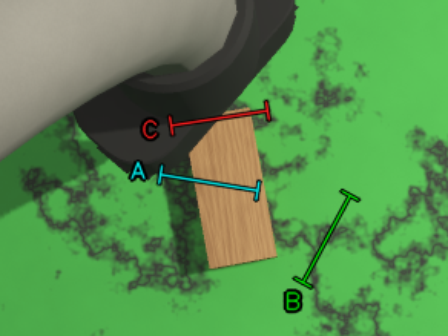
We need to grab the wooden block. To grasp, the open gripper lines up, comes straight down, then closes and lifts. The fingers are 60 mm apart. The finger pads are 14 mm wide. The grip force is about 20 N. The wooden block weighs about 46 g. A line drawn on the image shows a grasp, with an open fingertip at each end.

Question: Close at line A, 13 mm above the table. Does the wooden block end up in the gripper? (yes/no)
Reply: no
